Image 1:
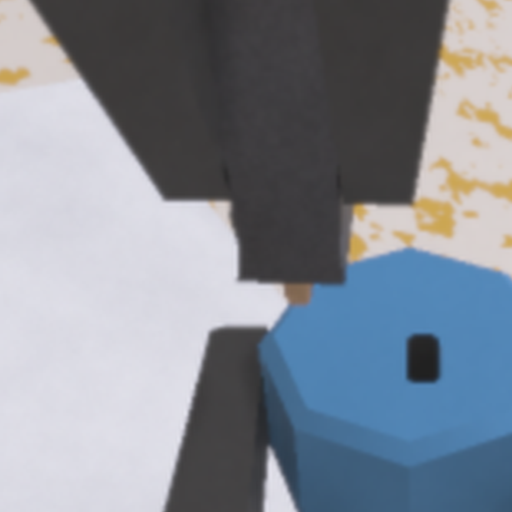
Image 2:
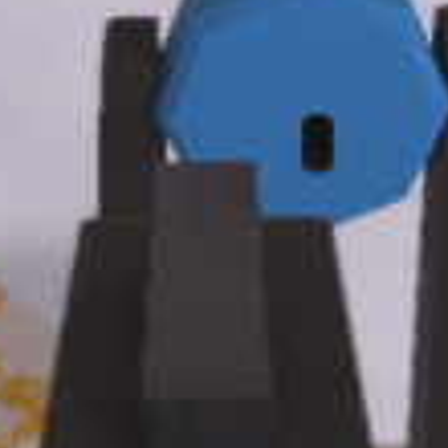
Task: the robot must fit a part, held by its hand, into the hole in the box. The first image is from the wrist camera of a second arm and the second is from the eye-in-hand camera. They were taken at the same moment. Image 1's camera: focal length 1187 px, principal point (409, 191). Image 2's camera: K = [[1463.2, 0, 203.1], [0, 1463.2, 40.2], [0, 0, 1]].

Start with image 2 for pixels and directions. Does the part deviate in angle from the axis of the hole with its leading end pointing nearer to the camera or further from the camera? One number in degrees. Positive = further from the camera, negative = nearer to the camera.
-1

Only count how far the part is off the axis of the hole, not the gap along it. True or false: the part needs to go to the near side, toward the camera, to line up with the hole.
False

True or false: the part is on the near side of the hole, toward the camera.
True

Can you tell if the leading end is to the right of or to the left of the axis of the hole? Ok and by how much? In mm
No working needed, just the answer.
11 mm left

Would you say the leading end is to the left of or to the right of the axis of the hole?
Left
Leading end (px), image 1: (301, 288)
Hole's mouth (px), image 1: (423, 358)
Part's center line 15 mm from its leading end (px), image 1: (291, 154)
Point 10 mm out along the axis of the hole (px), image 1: (423, 278)
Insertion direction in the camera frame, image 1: [0.00, 0.79, 0.62]
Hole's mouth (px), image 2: (317, 144)
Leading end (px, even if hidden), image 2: (205, 182)
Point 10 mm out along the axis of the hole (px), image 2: (325, 194)
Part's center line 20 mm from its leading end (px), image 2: (206, 306)
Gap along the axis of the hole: 8 mm
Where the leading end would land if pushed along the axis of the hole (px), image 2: (205, 141)
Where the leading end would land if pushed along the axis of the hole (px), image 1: (306, 353)

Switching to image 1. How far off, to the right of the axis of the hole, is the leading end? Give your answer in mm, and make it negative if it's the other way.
-11

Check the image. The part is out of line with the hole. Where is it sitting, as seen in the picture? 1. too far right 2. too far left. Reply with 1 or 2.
2
